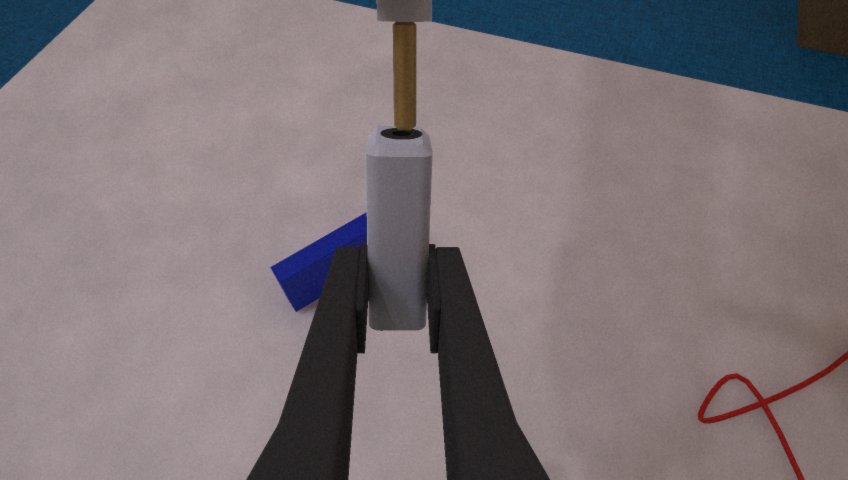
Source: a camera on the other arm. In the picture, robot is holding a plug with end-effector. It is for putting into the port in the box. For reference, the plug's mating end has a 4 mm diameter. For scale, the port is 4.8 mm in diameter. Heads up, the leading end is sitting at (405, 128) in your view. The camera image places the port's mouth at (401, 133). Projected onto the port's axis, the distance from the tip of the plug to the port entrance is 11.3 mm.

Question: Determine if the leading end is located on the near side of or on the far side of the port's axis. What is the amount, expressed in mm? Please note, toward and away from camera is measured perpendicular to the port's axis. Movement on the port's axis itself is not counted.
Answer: 37 mm to the near side

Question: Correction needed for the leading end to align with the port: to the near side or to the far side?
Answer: Far side
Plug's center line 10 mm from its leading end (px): (404, 70)
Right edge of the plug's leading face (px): (412, 128)
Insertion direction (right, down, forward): [-0.03, 0.89, 0.45]
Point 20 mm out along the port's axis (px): (402, 49)
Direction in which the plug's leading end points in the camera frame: [-0.01, 0.92, 0.39]
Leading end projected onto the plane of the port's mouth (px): (404, 187)
